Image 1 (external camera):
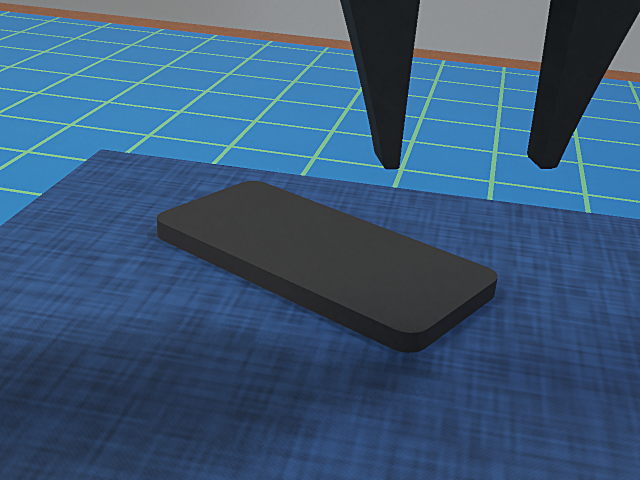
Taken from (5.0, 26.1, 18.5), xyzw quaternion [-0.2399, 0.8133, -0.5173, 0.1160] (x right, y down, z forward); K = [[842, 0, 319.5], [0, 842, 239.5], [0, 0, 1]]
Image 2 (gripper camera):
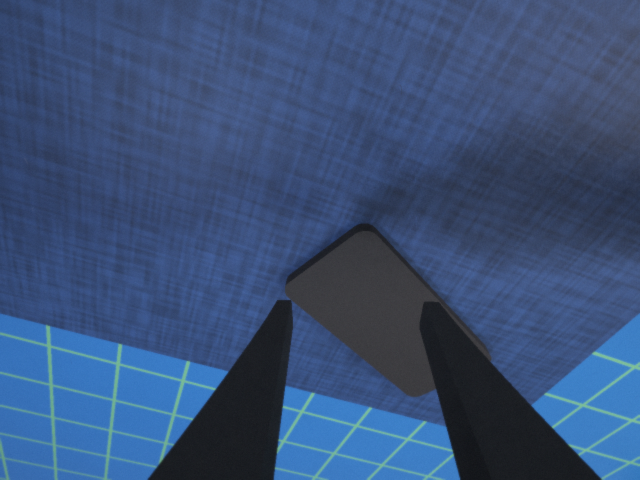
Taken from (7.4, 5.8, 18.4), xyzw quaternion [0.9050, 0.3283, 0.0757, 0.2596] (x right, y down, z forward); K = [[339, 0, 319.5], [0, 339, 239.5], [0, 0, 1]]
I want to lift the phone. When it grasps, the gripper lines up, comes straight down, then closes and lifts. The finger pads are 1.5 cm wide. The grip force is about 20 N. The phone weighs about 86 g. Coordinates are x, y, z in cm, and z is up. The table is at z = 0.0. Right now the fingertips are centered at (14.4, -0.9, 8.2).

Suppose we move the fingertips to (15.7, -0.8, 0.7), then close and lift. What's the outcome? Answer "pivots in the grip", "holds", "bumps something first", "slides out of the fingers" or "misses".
slides out of the fingers

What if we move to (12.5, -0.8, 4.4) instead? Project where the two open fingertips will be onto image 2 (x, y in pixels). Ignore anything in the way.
(272, 237) and (380, 237)

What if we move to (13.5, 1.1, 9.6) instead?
(302, 297) and (458, 298)

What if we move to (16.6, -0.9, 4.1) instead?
(333, 278) and (432, 279)

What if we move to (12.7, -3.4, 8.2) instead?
(227, 325) and (350, 327)

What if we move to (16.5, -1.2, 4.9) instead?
(329, 290) and (431, 291)

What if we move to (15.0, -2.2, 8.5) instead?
(285, 340) and (410, 342)

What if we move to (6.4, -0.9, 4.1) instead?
(157, 158) and (276, 158)

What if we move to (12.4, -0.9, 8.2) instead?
(253, 287) and (387, 289)
